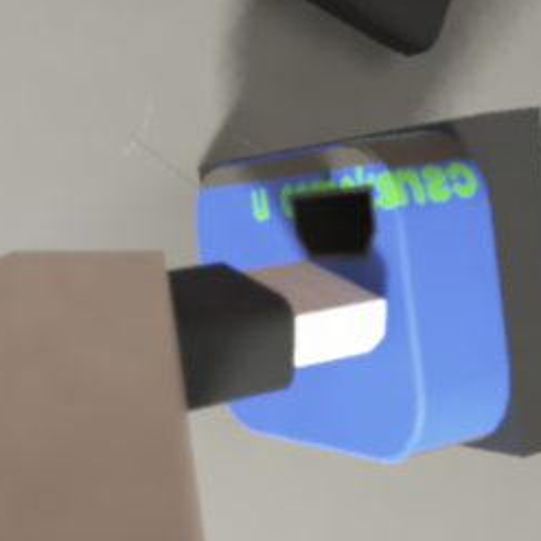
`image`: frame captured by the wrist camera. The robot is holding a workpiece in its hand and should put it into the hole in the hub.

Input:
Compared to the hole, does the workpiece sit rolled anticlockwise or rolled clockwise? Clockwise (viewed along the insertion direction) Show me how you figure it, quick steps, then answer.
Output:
Across its tip, its midline runs from [342, 333] to [344, 278]
Matched to the hole, that would run from [346, 334] to [339, 277]
So it's rolled about 17° clockwise
=> clockwise

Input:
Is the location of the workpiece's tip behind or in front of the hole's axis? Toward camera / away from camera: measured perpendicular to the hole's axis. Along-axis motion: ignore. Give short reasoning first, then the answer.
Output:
Tip at [343, 306], hole at [333, 224]
Gap along the axis ≈ 3.0 mm
Pushed straight in, it lands at [361, 302]
Its miss has a component of 14.8 px toward the viewer
Scale that way ≈ 4.01 px/mm
Offset = 14.8 / 4.01 = 3.7 mm
=> in front
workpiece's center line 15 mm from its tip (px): [243, 325]
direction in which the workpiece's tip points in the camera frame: [0.87, -0.16, 0.46]
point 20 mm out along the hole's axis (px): [201, 245]
